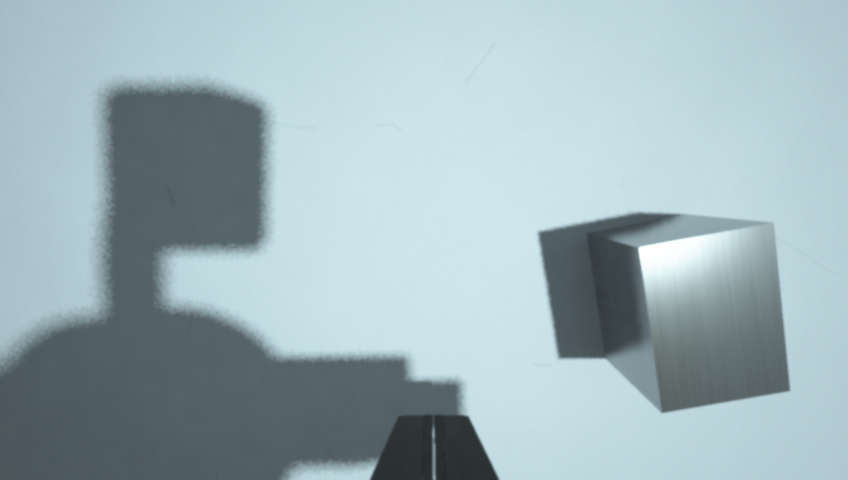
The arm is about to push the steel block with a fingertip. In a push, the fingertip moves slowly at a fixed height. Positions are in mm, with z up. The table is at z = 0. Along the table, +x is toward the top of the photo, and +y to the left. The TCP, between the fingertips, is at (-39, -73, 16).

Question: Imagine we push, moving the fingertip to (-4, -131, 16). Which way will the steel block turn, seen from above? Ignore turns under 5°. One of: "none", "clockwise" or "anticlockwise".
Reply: clockwise

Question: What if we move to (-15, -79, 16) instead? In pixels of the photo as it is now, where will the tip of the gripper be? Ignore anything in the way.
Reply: (462, 316)

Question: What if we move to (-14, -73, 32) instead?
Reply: (434, 342)

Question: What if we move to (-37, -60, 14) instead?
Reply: (377, 407)
